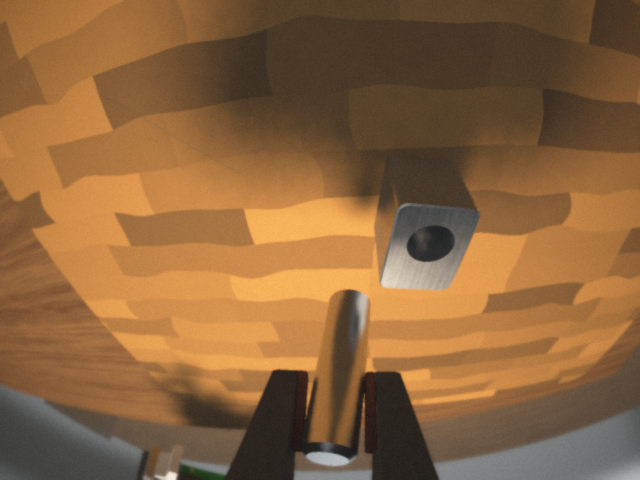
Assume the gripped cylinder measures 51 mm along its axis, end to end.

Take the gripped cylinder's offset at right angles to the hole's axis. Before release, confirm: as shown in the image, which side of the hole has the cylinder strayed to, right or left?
Left
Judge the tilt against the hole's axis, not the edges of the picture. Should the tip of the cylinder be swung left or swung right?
It should be swung left.
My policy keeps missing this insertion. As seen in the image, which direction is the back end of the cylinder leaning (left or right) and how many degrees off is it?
Left, 4 degrees
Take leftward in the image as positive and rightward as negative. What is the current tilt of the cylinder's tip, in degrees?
-4°
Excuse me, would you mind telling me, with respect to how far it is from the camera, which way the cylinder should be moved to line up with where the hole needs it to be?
Nearer the camera
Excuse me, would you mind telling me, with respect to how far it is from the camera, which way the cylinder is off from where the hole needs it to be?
Too far from the camera
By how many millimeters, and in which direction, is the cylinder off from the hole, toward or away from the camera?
15 mm away from the camera
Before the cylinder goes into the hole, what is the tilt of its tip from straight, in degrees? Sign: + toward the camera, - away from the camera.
-8°
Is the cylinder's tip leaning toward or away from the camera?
It's leaning away from the camera.
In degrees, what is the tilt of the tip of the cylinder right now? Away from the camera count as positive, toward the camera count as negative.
+8°
